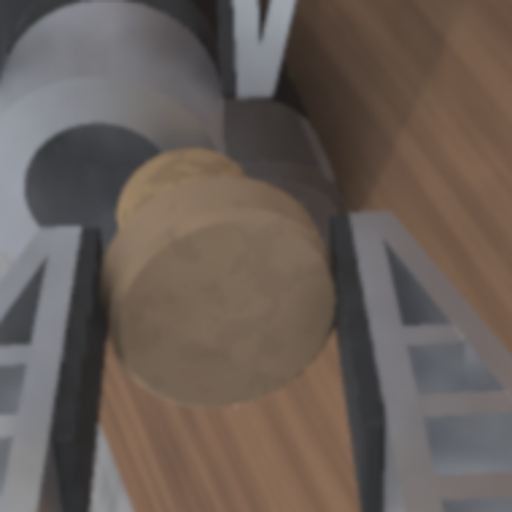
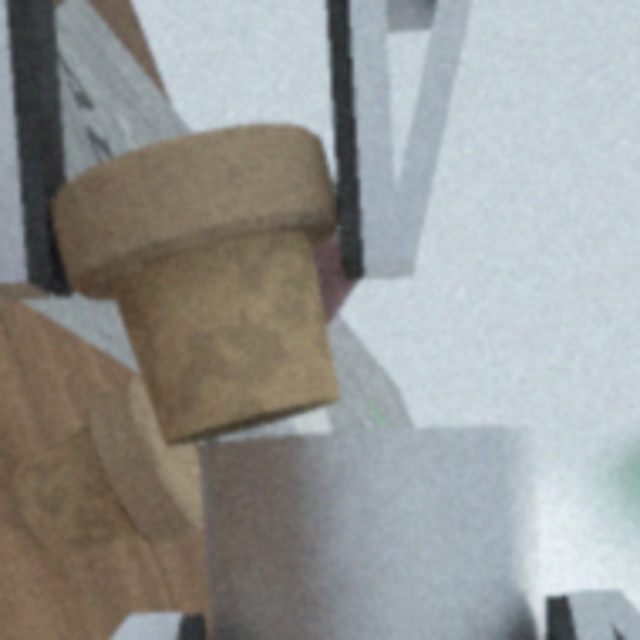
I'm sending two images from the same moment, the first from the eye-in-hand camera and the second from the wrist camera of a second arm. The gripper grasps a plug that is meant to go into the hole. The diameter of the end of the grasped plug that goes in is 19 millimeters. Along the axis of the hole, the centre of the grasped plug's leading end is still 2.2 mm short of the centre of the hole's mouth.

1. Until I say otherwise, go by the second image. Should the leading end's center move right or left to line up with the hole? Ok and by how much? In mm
10.6 mm right
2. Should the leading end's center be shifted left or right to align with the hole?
right
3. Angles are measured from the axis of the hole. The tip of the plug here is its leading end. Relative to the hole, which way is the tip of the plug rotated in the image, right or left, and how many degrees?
Right, 12 degrees
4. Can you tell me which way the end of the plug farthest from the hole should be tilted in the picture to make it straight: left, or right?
Right
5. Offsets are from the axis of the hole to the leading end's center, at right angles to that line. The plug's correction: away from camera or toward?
Toward the camera.
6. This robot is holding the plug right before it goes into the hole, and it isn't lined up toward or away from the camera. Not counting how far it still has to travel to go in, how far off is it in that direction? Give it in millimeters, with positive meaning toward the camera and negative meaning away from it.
-2.5 mm
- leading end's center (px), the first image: (185, 209)
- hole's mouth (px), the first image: (100, 191)
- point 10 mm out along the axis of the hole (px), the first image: (95, 232)
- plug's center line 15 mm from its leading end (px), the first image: (210, 271)
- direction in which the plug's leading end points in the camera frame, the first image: [-0.23, -0.50, 0.84]
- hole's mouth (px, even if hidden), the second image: (365, 438)
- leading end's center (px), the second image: (253, 422)
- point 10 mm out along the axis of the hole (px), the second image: (359, 331)
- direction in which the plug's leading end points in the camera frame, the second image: [0.26, 0.96, 0.08]
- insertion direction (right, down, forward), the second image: [0.06, 0.99, 0.08]
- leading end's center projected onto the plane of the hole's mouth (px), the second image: (254, 445)
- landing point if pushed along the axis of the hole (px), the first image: (186, 201)
